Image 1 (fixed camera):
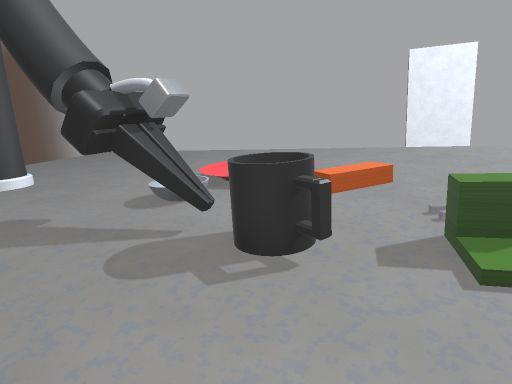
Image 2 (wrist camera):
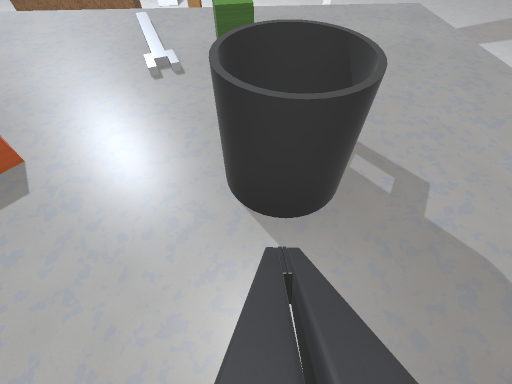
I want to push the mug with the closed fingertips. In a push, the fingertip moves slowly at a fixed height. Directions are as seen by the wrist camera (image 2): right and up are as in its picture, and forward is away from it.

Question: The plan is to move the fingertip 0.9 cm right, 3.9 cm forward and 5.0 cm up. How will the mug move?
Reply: It slides along with almost no turn.
